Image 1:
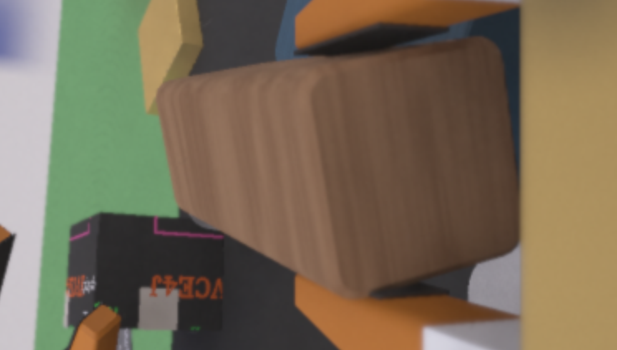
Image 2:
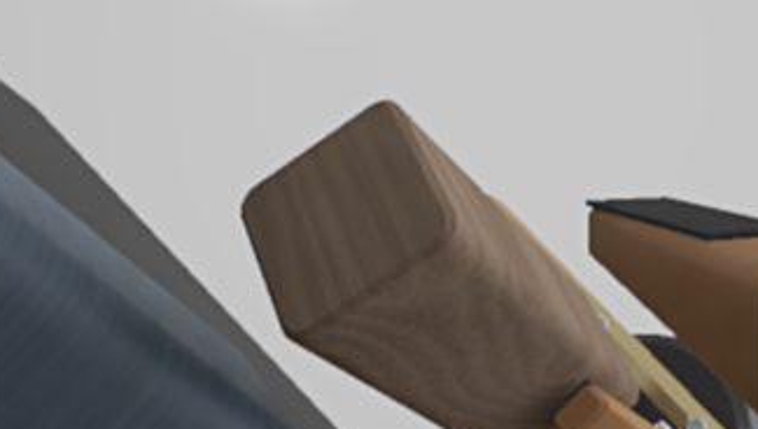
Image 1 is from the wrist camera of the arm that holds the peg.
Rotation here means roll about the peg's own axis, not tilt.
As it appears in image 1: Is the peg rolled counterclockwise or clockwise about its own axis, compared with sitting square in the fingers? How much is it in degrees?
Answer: 12° counterclockwise

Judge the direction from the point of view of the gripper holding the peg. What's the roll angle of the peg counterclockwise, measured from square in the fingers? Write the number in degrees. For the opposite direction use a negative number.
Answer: 12

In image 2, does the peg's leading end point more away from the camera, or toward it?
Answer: Toward

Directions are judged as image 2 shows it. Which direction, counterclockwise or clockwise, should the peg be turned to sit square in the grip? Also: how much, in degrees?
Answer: 12° counterclockwise

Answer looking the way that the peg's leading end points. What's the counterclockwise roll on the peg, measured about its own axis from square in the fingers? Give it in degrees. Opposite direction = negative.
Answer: 12
